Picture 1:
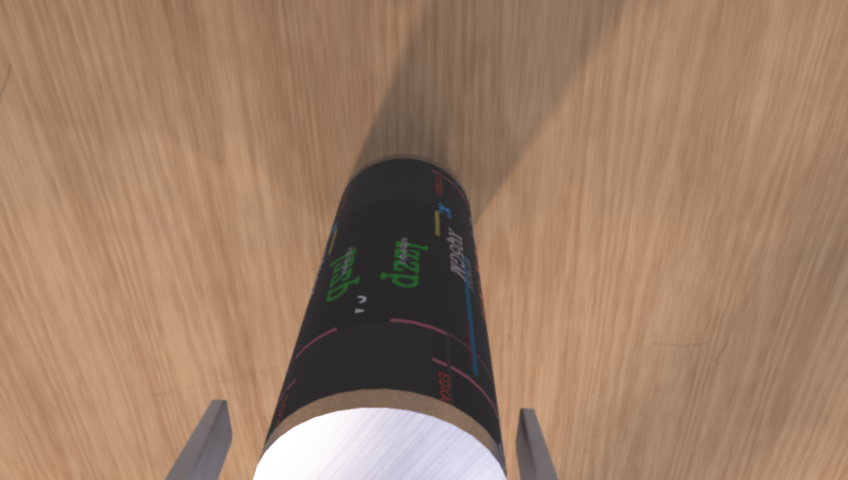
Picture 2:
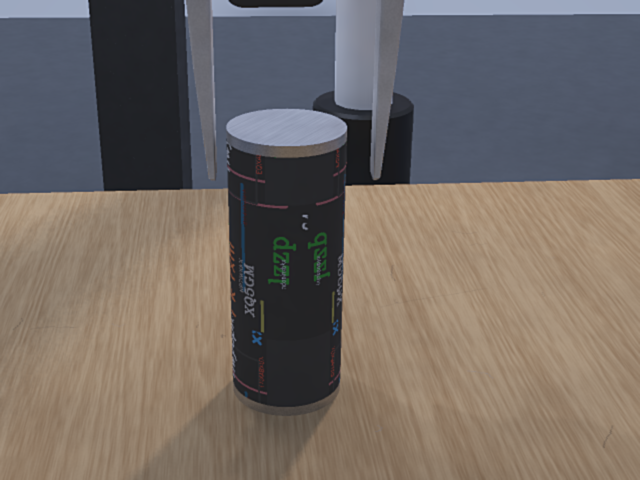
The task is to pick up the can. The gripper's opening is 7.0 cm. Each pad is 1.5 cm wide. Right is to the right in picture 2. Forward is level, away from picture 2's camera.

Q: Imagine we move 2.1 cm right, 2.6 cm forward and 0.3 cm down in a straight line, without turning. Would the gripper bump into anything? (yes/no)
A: yes
